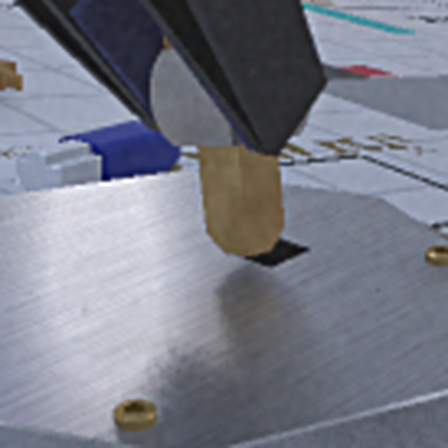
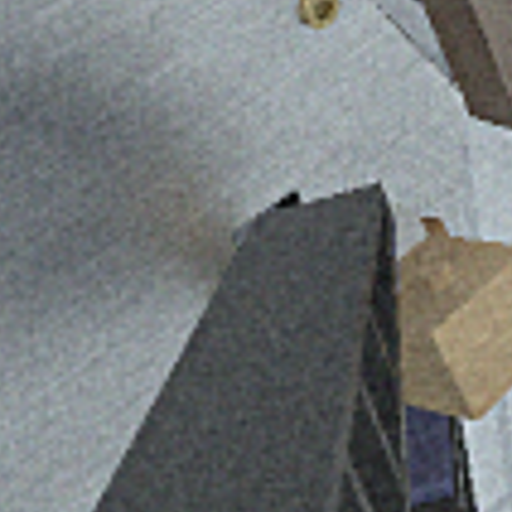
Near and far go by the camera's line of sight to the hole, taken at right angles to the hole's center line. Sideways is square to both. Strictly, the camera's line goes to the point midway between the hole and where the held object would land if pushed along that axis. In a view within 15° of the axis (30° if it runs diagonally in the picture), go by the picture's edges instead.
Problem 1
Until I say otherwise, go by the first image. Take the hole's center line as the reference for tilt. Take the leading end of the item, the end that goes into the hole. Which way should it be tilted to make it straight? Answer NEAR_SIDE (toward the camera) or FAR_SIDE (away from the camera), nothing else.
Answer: FAR_SIDE

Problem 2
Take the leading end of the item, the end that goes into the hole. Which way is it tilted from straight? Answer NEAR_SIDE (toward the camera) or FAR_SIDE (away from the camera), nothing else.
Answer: NEAR_SIDE

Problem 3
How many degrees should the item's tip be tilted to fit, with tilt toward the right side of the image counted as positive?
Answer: -6°

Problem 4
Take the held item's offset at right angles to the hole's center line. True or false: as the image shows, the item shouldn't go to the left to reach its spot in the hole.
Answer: True

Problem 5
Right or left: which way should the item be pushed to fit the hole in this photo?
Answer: It should be pushed to the right.

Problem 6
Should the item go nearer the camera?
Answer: No
